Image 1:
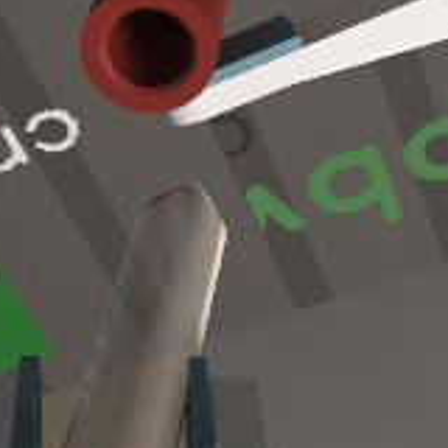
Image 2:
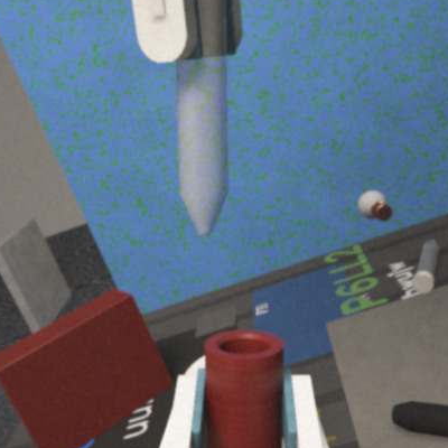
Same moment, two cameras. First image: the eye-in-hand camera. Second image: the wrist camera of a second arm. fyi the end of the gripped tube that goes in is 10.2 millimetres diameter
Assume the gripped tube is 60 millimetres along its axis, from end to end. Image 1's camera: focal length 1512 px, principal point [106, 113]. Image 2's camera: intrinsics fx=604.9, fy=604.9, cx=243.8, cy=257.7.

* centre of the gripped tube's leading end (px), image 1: [192, 190]
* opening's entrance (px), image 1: [148, 51]
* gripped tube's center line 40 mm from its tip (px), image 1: [132, 404]
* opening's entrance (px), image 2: [244, 343]
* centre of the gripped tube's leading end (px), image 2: [205, 234]
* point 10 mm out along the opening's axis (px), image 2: [244, 302]
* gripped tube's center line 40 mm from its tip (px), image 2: [200, 37]
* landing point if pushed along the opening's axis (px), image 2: [206, 352]
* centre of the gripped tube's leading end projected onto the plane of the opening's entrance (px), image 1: [209, 93]

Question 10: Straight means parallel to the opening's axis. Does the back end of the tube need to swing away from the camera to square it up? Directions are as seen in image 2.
No

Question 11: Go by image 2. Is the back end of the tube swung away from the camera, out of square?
Yes

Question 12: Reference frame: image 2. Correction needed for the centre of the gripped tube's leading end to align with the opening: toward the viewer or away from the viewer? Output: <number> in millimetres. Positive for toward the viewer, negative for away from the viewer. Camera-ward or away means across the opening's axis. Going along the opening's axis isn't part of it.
-5.3

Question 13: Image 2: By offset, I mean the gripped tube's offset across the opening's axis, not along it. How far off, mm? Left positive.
8.5 mm

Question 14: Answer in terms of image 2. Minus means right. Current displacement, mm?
8.5 mm
